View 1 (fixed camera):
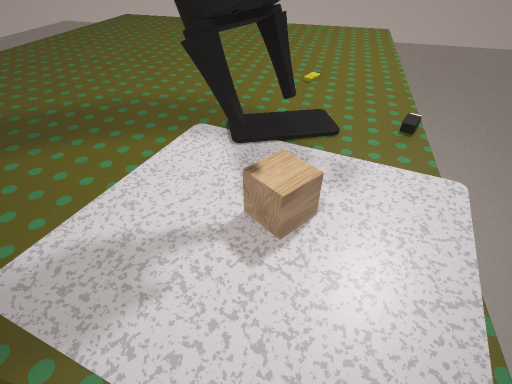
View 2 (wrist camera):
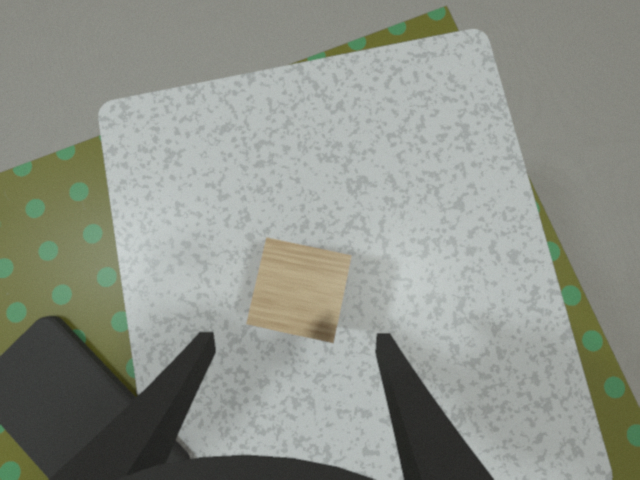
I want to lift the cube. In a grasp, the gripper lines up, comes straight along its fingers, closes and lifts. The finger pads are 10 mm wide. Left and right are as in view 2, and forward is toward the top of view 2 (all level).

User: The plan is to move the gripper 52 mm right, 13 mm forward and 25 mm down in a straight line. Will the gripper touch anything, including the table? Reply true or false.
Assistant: false
